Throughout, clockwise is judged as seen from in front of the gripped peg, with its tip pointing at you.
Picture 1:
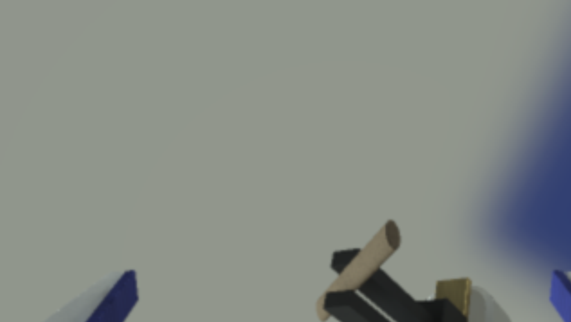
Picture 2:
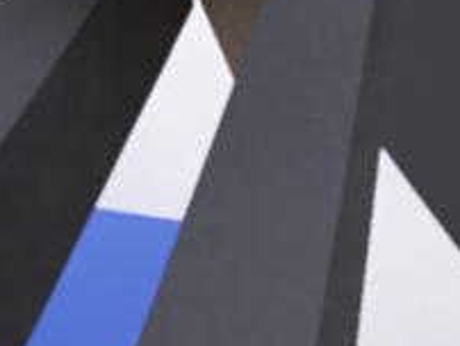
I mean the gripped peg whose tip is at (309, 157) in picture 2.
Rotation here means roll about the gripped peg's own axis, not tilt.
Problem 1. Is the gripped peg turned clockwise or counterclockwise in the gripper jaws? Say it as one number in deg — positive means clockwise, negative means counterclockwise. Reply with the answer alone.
-16.8
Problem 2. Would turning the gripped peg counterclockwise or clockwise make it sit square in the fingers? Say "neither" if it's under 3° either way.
clockwise
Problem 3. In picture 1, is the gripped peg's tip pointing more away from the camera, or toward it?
toward
